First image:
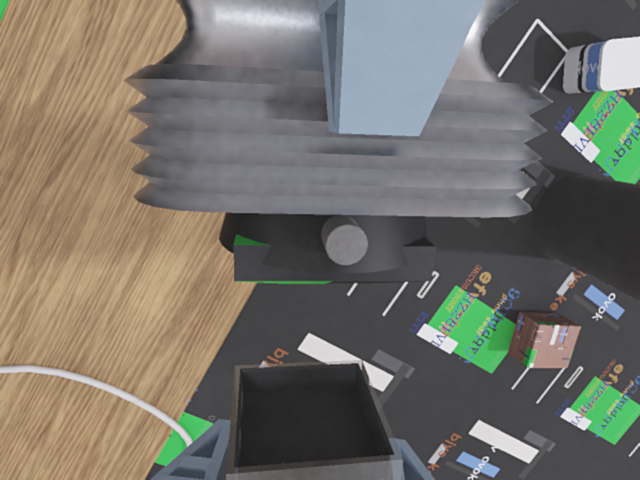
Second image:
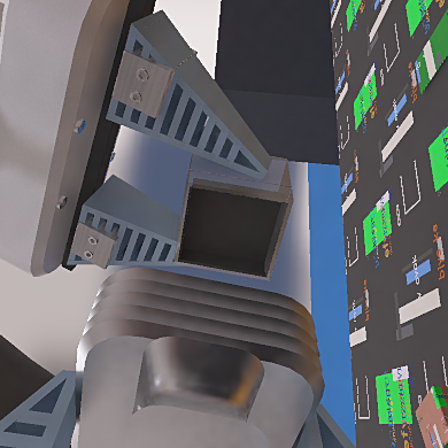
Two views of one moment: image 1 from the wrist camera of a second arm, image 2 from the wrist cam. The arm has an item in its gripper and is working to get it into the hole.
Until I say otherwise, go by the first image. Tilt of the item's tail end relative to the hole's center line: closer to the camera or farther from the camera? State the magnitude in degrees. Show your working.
Leading end at (322, 270)
20 mm back along its center line: (328, 166)
If it were straight, that would be at (327, 166)
The difference has a component of 0.1 px farther from the camera
At about 0.75 px/mm, that's 0.1 / 0.75 = 0.1 mm
Its tail end leans asin(0.1 / 20) = 0° that way
Final answer: 0 degrees
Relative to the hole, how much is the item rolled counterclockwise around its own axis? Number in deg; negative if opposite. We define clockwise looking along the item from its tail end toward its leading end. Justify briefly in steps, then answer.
Across its leading end, its midline runs from (289, 270) to (355, 270)
Matched to the hole, that would run from (289, 270) to (354, 270)
So it's rolled about 2° clockwise
Final answer: -2
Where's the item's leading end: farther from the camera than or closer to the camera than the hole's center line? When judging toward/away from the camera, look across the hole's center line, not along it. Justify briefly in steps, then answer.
The first image: leading end at (322, 270), hole at (307, 405)
The second image: leading end at (197, 313), hole at (230, 234)
Let g be the gap along the axis, d the offset away from the first image's camera, and s the offset to the right in the first image
s ≈ 2.0 mm
In the first image it looks 24.3 mm out along the axis: 0.77 g + 0.63 d - 0.01 s = 24.3
In the second image it looks -7.9 mm across the axis (right is positive): 0.96 d - 0.29 s = -7.9
Solving: g = 37.8 mm, d = -7.6 mm
Final answer: closer
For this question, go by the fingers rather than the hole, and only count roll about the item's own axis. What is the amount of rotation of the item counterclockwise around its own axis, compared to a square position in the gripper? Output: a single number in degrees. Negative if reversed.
-6
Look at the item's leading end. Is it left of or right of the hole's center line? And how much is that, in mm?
2.0 mm right
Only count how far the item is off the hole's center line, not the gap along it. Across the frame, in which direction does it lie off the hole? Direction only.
right
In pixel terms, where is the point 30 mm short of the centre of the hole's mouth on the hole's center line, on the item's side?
(312, 290)
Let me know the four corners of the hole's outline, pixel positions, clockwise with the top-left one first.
(242, 369), (356, 364), (390, 452), (237, 464)
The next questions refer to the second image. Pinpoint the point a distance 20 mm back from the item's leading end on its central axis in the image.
(190, 376)
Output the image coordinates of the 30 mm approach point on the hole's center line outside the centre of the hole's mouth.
(226, 296)
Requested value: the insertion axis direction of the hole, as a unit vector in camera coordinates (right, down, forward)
[0.11, -0.50, 0.86]
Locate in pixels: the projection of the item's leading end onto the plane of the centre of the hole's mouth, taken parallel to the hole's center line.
(207, 231)
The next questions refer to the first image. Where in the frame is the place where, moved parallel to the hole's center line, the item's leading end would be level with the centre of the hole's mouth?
(314, 429)
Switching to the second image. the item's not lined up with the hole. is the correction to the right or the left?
to the right
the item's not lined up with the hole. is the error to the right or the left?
to the left
